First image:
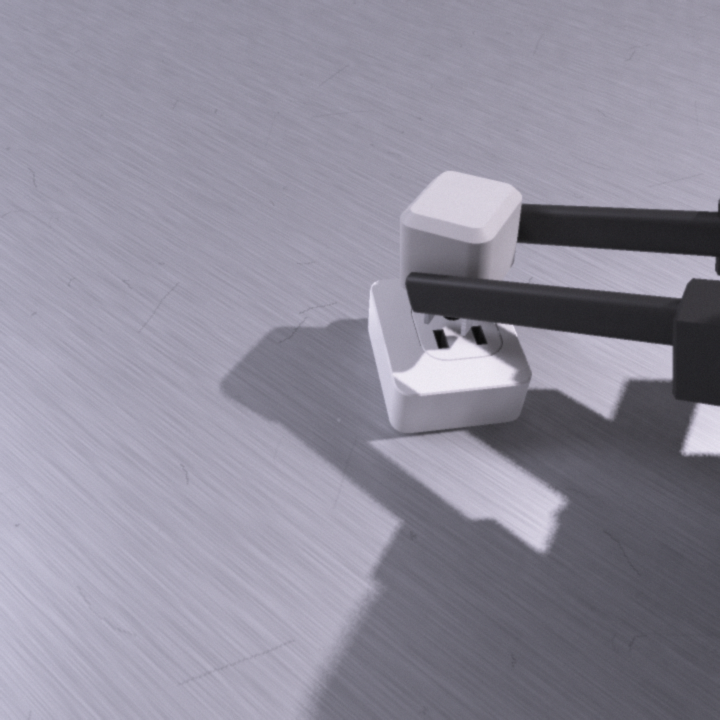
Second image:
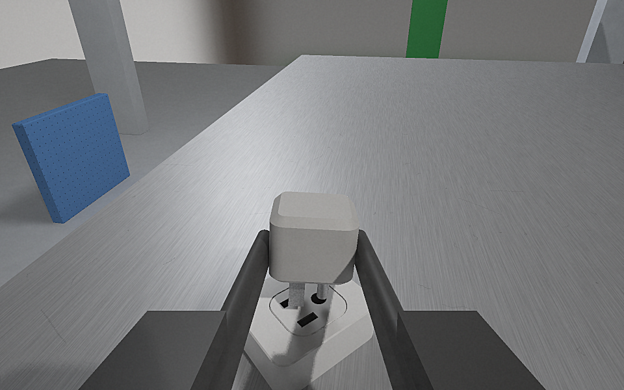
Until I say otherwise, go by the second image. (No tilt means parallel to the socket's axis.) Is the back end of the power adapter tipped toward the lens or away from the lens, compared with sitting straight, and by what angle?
Away from the lens, 6°
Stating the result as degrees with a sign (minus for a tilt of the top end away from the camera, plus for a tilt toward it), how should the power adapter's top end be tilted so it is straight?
+6°
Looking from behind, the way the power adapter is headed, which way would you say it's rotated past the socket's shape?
Clockwise.
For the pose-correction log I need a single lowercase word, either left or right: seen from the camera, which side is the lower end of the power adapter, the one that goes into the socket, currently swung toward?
left
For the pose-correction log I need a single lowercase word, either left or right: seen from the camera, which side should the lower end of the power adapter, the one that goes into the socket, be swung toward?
right
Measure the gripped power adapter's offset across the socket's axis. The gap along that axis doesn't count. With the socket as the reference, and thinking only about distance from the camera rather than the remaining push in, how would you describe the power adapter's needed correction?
Closer to the camera
